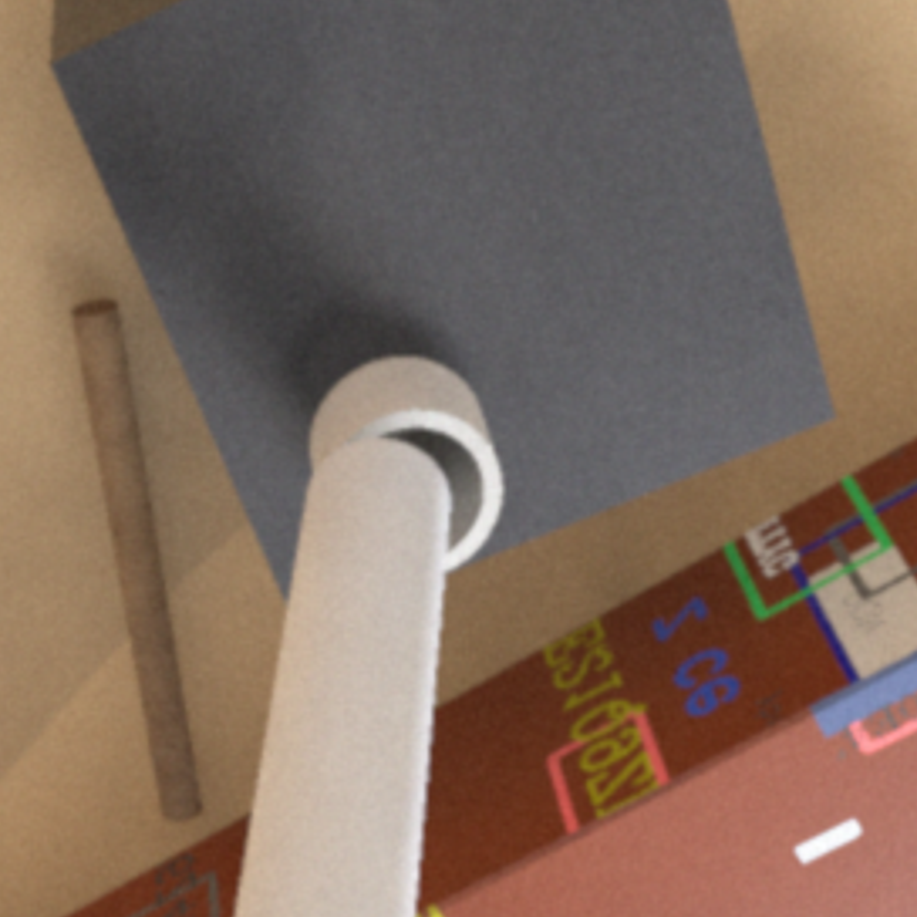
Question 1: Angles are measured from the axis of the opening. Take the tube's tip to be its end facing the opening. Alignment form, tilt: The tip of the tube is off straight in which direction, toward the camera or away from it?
The tip is off straight by 3.8° toward the camera.

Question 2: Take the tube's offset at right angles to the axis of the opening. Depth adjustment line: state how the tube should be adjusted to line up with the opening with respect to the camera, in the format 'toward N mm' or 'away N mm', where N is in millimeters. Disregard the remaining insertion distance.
away 2 mm

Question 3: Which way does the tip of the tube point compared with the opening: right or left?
Right

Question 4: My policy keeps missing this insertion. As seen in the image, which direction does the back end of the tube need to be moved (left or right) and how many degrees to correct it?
Right, 10.3 degrees

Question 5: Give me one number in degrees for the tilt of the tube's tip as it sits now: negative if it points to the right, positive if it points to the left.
-10.3°

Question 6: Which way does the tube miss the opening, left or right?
left
